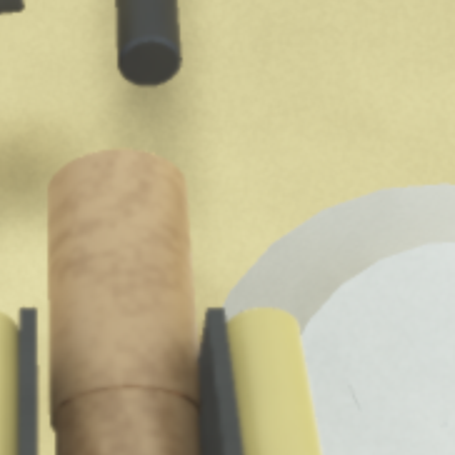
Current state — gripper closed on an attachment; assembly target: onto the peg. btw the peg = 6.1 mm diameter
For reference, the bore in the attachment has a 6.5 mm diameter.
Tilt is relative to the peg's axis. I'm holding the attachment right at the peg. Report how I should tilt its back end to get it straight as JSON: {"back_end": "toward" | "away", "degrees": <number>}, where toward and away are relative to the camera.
{"back_end": "toward", "degrees": 9}
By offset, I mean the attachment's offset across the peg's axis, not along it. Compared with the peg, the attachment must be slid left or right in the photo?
Right
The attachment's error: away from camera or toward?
Away from the camera.
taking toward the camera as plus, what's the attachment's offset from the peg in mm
-7.3 mm
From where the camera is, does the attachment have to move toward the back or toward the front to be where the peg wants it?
front
